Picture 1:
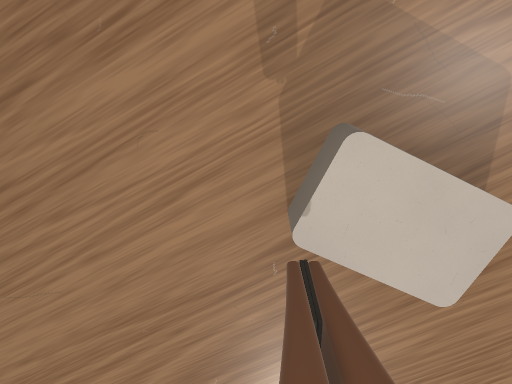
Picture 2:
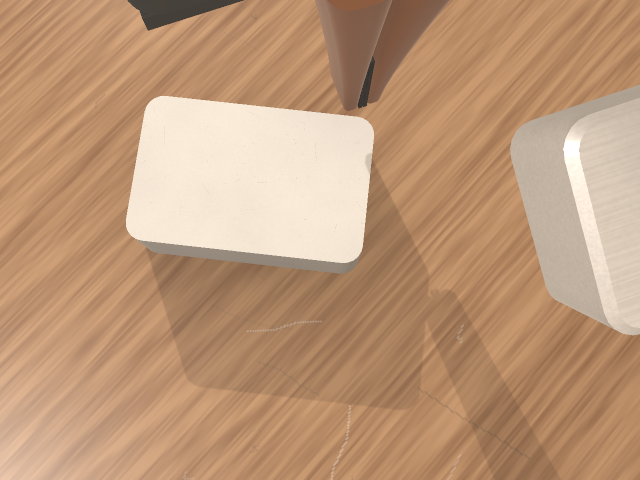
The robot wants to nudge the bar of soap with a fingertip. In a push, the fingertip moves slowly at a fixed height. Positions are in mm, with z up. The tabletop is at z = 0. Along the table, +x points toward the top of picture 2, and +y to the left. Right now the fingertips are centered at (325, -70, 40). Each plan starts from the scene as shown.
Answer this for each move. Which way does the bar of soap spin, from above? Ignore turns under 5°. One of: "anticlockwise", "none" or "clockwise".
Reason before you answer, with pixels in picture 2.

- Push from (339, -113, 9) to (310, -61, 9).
Center of mass: (254, 186)
Path: (453, 84) to (330, 150)
The line of the push goes through the center of mass.
That leaves almost no lever to turn it.
Answer: none

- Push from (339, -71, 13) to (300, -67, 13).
Center of mass: (254, 186)
Path: (354, 82) to (344, 171)
Looking along the push, its line passes 35 mm left of the center of mass.
Pushing on the left turns it clockwise.
Answer: clockwise

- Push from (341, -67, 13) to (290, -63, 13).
Center of mass: (254, 186)
Path: (344, 77) to (335, 196)
Looking along the push, its line passes 32 mm left of the center of mass.
Pushing on the left turns it clockwise.
Answer: clockwise

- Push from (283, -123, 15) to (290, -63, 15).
Center of mass: (254, 186)
Path: (485, 211) to (333, 194)
The line of the push goes through the center of mass.
That leaves almost no lever to turn it.
Answer: none

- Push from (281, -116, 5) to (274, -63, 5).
Center of mass: (254, 186)
Path: (463, 222) to (333, 239)
Looking along the push, its line passes 24 mm left of the center of mass.
Pushing on the left turns it clockwise.
Answer: clockwise
